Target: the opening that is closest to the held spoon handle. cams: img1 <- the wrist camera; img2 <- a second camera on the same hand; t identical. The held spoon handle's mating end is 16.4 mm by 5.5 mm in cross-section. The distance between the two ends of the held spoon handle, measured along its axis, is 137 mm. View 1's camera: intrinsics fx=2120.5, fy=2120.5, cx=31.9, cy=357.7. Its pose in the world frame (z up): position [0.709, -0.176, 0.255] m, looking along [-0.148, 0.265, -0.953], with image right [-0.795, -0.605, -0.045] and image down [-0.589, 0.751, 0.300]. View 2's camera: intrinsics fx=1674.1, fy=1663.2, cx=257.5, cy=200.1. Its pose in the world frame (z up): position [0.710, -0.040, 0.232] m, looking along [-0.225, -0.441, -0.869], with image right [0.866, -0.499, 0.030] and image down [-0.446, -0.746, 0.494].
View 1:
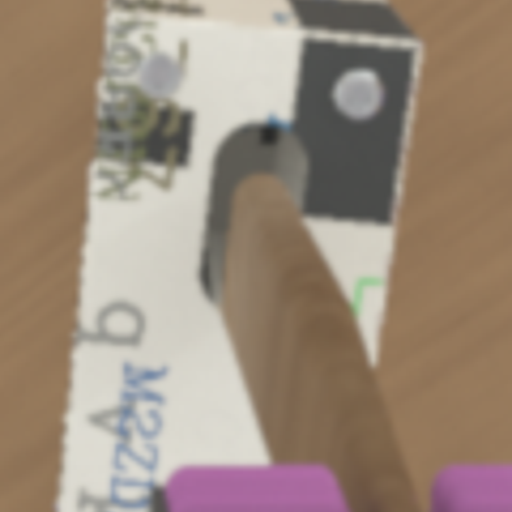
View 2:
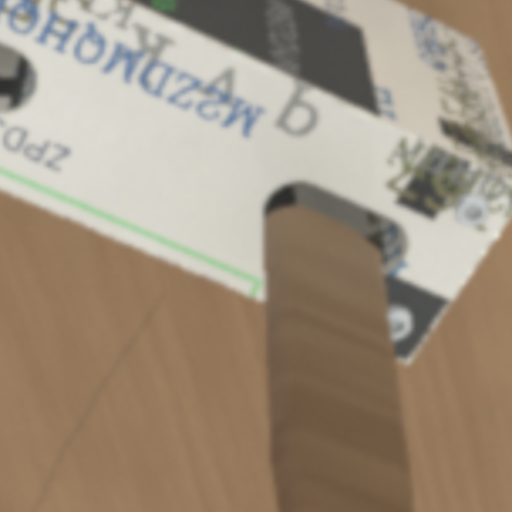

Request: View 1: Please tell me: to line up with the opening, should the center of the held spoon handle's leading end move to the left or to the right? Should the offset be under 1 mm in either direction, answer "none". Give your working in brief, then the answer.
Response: Leading end at [250, 245], opening at [252, 221]
Gap along the axis ≈ 0.7 mm
Pushed straight in, it lands at [249, 243]
Its miss has a component of 1.8 px to the left
Scale that way ≈ 9.98 px/mm
Offset = 1.8 / 9.98 = 0.2 mm
Answer: none
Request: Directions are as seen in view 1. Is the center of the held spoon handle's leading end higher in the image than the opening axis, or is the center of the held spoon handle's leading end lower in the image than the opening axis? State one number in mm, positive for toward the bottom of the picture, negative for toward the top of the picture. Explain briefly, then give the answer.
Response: Leading end at [250, 245], opening at [252, 221]
Gap along the axis ≈ 0.7 mm
Pushed straight in, it lands at [249, 243]
Its miss has a component of 22.6 px toward the bottom of the picture
Scale that way ≈ 9.67 px/mm
Offset = 22.6 / 9.67 = 2.3 mm
Answer: 2.3
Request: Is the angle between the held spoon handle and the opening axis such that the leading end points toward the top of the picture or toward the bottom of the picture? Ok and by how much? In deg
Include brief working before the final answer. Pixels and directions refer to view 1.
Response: Leading end at [250, 245]
50 mm back along its center line: [317, 400]
If it were straight, that would be at [283, 405]
The difference has a component of 4.9 px toward the top of the picture
At about 12.18 px/mm, that's 4.9 / 12.18 = 0.4 mm
Its back end leans asin(0.4 / 50) = 0° that way
Answer: 0 degrees
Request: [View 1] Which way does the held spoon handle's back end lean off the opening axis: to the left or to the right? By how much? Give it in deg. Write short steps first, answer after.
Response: Leading end at [250, 245]
50 mm back along its center line: [317, 400]
If it were straight, that would be at [283, 405]
The difference has a component of 33.2 px to the right
At about 12.9 px/mm, that's 33.2 / 12.9 = 2.6 mm
Its back end leans asin(2.6 / 50) = 3° that way, so its leading end points to the left
Answer: 3 degrees right
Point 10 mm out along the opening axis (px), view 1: [257, 245]
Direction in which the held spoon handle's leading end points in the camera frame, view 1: [-0.01, -0.29, 0.96]
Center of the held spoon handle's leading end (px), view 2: [320, 225]
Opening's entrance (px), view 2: [336, 229]
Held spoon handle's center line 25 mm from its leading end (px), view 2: [330, 344]
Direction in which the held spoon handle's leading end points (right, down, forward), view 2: [-0.02, -0.54, 0.84]
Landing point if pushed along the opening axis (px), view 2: [320, 223]
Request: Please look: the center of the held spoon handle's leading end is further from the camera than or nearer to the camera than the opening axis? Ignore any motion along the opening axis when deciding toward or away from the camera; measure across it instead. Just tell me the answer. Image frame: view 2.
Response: Nearer
